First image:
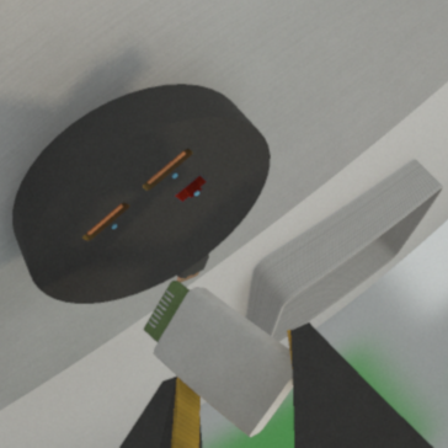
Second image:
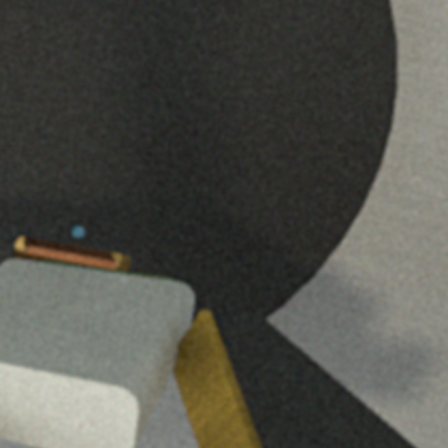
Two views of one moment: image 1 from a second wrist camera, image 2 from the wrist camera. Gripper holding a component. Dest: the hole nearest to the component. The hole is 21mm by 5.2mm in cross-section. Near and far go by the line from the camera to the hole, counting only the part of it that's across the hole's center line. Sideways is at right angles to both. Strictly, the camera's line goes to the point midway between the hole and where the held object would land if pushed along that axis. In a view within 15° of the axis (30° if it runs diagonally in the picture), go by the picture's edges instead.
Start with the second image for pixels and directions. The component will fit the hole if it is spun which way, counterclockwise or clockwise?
clockwise

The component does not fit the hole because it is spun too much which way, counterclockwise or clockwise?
counterclockwise

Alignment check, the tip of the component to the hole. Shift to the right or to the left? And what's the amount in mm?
3 mm left

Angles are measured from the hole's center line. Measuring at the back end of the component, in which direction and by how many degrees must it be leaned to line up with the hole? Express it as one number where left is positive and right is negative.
-18°

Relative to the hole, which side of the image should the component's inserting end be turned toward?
Left

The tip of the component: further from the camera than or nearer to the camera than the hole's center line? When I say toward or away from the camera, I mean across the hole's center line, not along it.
nearer

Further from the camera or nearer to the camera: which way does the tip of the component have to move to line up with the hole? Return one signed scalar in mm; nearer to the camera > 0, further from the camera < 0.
-5

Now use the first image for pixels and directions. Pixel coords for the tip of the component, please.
(160, 305)

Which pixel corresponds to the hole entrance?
(105, 222)

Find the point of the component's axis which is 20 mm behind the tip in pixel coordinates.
(203, 342)

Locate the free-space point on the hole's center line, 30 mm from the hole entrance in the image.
(144, 290)

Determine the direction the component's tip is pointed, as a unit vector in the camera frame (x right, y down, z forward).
[-0.73, -0.39, 0.57]

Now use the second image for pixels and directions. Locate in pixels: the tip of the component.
(104, 282)

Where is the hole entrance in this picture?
(71, 258)

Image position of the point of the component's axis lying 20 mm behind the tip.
(72, 322)

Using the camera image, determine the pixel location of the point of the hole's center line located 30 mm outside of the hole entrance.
(90, 306)

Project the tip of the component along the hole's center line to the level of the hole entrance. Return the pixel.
(78, 229)

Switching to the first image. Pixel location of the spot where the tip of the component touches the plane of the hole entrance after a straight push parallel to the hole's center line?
(114, 226)

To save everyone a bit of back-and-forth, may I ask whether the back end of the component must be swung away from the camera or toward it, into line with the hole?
Away

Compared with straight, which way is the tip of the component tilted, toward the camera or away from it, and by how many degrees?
Away from the camera, 11°
